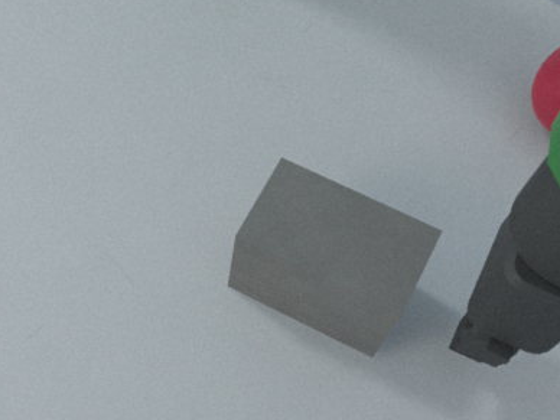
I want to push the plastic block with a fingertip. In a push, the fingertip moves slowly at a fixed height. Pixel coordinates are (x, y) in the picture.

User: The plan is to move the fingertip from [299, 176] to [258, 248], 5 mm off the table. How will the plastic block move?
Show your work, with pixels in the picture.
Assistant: In the picture, it goes mostly down.
The center of mass is at [328, 260]. Projected to the push's height, it's at [320, 280].
The push's line passes left of the center of mass.
Pushing down, left of the center of mass, turns it counterclockwise.
Answer: It slides, and turns counterclockwise by about 45° (seen from above).
